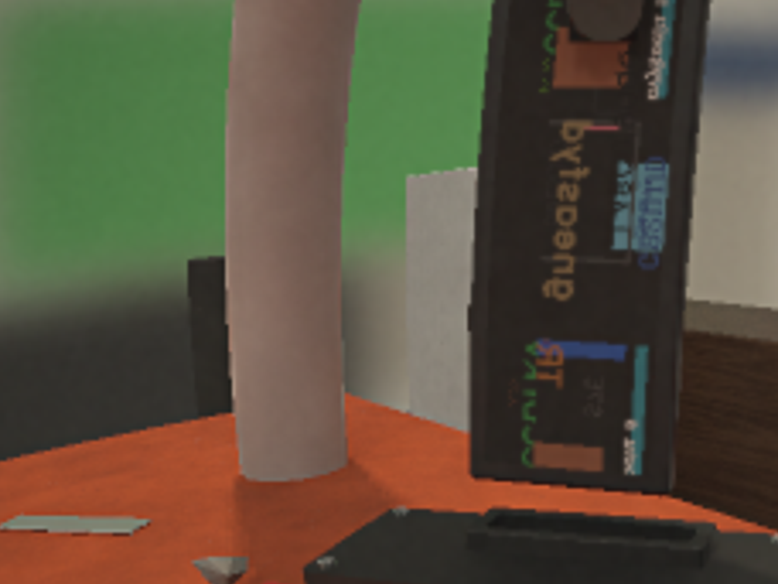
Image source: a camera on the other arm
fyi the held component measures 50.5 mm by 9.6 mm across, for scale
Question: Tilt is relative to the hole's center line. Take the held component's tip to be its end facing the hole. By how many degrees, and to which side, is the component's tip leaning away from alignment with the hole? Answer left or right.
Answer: 2.5 degrees, left
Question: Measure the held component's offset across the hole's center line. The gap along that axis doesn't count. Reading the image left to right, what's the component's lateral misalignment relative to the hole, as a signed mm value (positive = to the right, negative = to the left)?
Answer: -4.5 mm
